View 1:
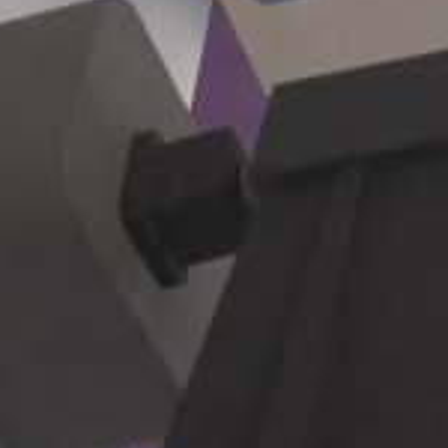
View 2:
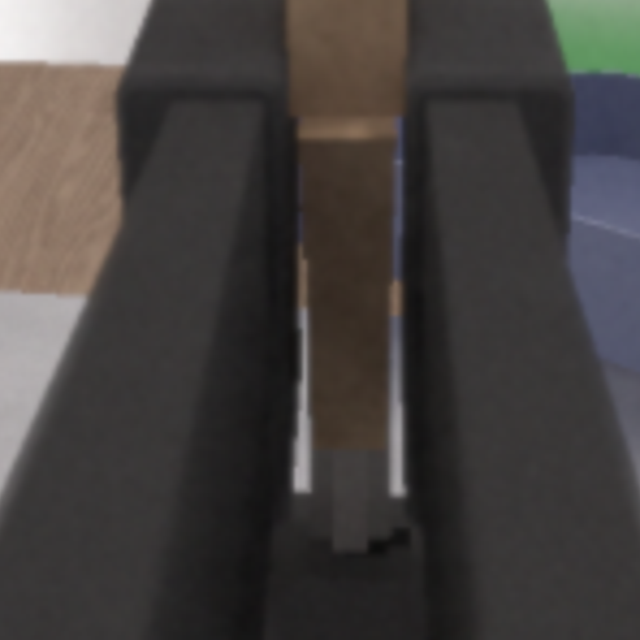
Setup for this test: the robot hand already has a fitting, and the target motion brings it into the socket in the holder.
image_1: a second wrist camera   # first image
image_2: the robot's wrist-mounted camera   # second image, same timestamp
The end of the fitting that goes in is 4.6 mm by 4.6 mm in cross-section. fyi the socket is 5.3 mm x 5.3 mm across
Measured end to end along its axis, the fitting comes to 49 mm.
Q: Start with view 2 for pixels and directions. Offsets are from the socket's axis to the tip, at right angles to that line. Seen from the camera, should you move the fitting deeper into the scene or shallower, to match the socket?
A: Deeper

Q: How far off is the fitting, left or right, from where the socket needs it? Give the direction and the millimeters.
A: 0.8 mm left

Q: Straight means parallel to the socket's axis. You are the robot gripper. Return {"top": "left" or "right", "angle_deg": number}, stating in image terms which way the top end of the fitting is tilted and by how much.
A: {"top": "left", "angle_deg": 3}

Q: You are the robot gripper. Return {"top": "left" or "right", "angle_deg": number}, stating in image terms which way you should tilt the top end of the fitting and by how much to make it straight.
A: {"top": "right", "angle_deg": 3}

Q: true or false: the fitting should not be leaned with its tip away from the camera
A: true

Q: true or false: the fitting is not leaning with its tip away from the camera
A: false

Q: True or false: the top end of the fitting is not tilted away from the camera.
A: True
